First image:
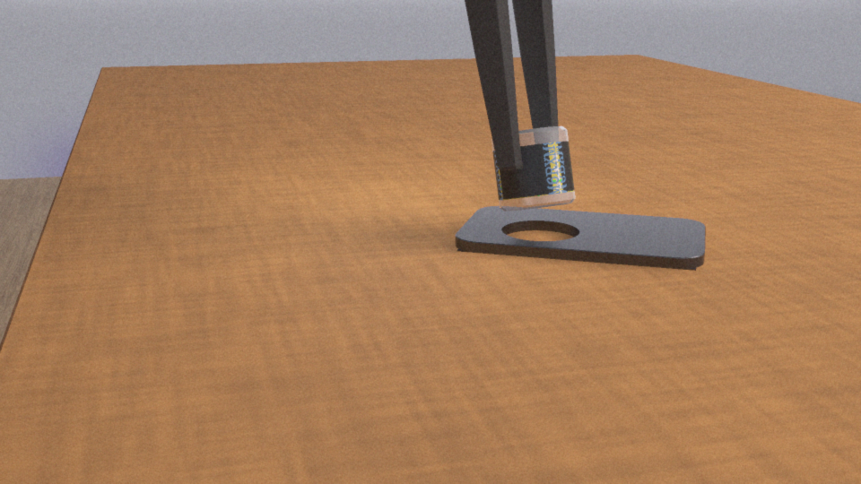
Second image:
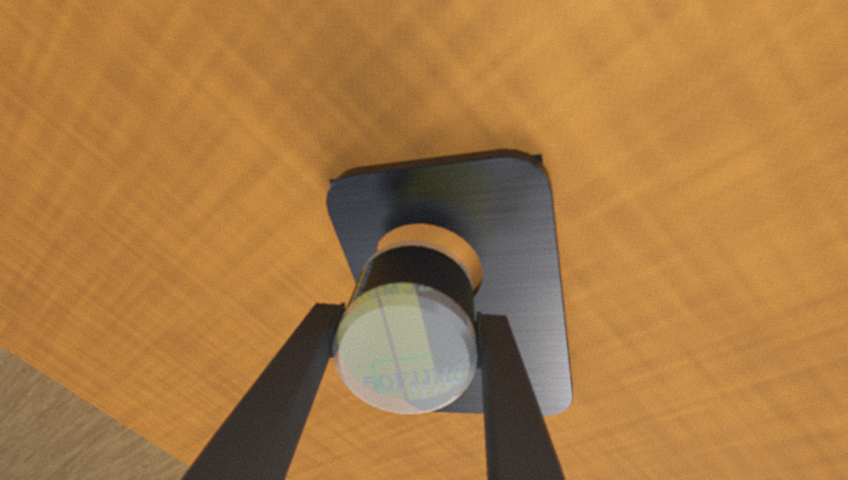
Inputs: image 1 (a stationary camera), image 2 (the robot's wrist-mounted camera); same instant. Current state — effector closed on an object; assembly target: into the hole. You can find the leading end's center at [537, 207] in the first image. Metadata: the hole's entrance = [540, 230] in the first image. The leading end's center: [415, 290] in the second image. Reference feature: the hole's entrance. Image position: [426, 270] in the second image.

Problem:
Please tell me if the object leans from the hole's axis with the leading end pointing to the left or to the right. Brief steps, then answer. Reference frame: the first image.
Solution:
Leading end at [537, 207]
30 mm back along its center line: [530, 147]
If it were straight, that would be at [539, 147]
The difference has a component of 9.4 px to the left
At about 2.03 px/mm, that's 9.4 / 2.03 = 4.6 mm
Its back end leans asin(4.6 / 30) = 9° that way, so its leading end points to the right
Answer: Right
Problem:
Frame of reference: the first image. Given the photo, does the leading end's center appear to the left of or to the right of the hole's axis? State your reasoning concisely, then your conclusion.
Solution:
Leading end at [537, 207], hole at [540, 230]
Gap along the axis ≈ 12.3 mm
Pushed straight in, it lands at [537, 230]
Its miss has a component of 3.4 px to the left
Scale that way ≈ 1.99 px/mm
Offset = 3.4 / 1.99 = 1.7 mm
Answer: Left
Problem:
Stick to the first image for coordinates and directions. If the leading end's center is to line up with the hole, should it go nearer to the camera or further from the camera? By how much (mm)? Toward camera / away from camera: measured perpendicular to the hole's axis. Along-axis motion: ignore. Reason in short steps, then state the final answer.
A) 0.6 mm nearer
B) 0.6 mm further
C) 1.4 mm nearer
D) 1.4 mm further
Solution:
The first image: leading end at [537, 207], hole at [540, 230]
The second image: leading end at [415, 290], hole at [426, 270]
Let g be the gap along the axis, d the offset away from the first image's camera, and s the offset to the right in the first image
s ≈ -1.7 mm
In the first image it looks 11.7 mm out along the axis: 0.96 g + 0.27 d = 11.7
In the second image it looks -1.5 mm across the axis (right is positive): 0.81 d + 0.59 s = -1.5
Solving: g = 12.4 mm, d = -0.6 mm
Answer: B
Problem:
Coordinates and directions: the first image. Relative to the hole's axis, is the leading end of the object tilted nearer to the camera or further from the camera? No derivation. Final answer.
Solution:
Nearer
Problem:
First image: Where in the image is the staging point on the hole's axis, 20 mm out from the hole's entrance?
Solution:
[541, 191]
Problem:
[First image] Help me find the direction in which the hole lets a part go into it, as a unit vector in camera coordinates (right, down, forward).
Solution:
[-0.01, 0.96, 0.27]
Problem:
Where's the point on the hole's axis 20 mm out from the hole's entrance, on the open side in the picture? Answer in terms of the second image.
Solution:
[414, 309]
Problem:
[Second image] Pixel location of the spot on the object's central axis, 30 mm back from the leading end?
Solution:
[406, 343]
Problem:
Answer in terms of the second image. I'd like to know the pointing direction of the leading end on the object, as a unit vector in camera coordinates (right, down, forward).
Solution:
[0.07, -0.39, 0.92]
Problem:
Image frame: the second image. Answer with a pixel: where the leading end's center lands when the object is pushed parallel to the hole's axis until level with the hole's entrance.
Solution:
[423, 267]
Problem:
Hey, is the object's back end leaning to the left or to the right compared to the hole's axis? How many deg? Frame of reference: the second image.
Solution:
Right, 5 degrees
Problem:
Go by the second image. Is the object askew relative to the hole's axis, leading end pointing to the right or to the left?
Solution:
Left
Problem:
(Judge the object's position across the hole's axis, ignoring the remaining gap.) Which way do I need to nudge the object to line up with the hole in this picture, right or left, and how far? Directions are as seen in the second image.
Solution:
Right, 1.5 mm
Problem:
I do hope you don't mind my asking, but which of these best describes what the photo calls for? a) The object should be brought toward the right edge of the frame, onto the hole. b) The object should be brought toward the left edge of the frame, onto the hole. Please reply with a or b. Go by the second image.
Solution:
a
